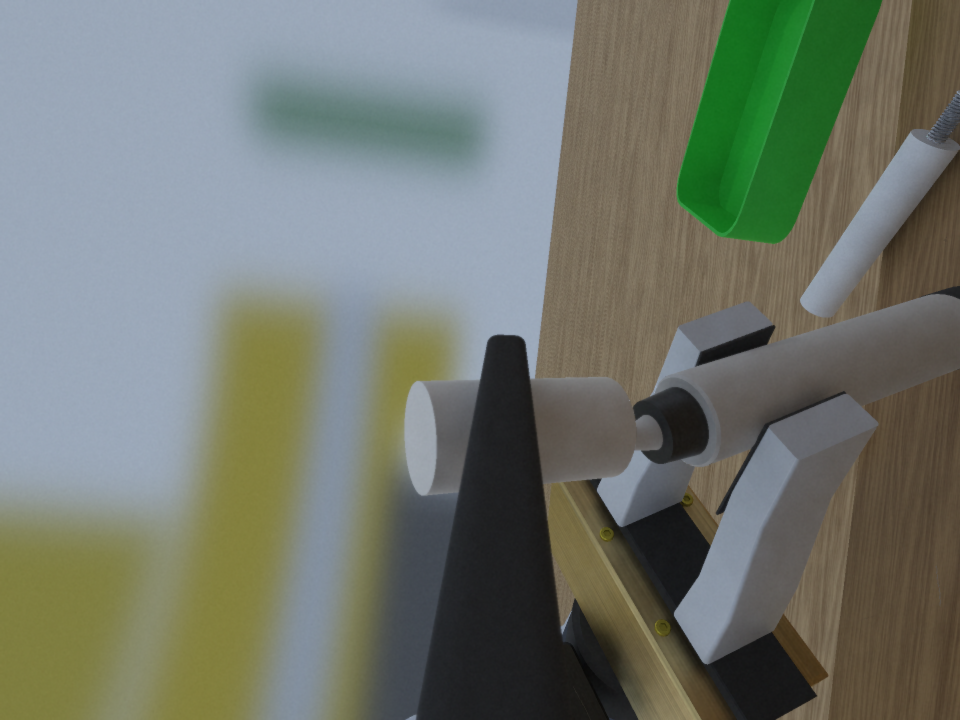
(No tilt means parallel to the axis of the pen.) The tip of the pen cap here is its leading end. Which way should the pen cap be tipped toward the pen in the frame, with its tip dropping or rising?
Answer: rising
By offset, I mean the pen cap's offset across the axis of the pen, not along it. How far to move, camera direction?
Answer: 7.0 mm away from the camera.
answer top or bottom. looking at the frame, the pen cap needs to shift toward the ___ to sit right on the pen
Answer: bottom
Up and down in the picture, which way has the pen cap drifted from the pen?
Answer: Up
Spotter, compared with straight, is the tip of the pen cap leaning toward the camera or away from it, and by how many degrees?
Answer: Away from the camera, 5°
